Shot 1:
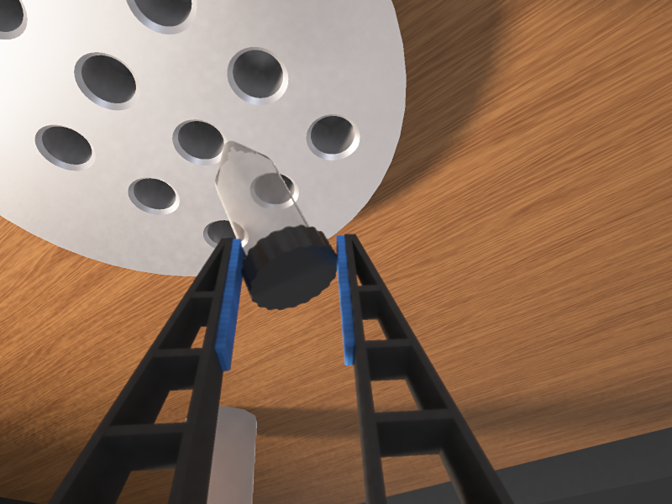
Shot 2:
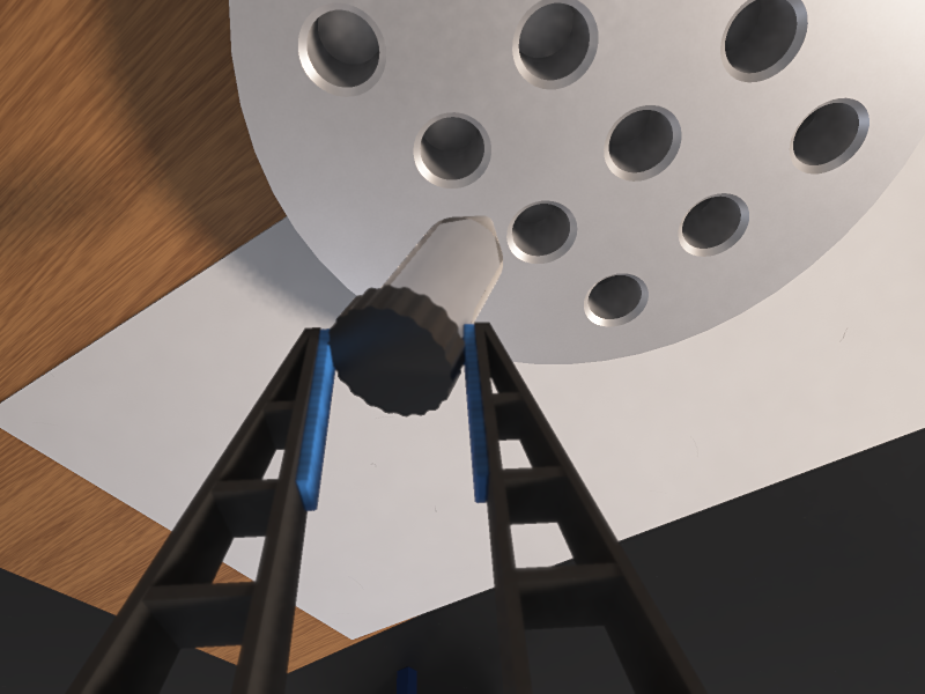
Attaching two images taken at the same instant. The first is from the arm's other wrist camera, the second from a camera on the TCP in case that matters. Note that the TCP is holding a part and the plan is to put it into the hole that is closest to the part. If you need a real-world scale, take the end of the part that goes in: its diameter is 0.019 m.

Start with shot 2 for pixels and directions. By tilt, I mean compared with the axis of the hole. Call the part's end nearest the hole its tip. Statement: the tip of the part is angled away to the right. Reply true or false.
true

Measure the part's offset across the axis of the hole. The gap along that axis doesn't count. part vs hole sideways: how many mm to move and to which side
5.8 mm, left

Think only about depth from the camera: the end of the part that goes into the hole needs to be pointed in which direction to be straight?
Toward the camera
